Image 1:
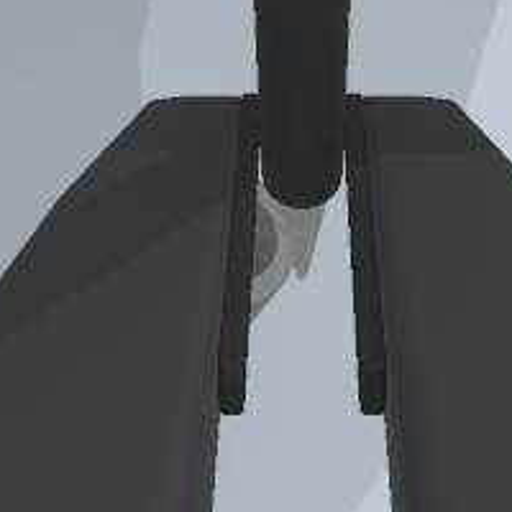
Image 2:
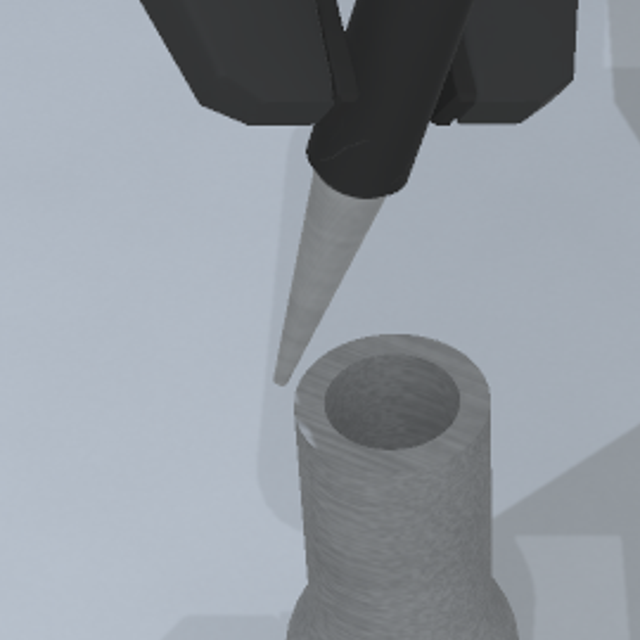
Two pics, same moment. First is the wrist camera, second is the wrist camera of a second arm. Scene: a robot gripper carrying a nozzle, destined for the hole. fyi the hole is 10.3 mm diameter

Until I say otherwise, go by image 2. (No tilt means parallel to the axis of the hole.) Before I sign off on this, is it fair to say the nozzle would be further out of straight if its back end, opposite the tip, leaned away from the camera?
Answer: Yes

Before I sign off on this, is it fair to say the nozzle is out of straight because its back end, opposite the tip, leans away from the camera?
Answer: Yes

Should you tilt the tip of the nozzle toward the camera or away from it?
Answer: away

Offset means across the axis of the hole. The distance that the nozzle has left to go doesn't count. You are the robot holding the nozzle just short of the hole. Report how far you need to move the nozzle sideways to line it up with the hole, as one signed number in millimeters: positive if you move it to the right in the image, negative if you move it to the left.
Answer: +8.3 mm

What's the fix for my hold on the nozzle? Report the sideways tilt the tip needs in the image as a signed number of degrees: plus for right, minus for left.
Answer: 19°

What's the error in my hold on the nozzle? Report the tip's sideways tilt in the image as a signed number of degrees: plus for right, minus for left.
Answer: -19°

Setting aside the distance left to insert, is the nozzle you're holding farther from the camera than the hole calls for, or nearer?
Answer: Farther
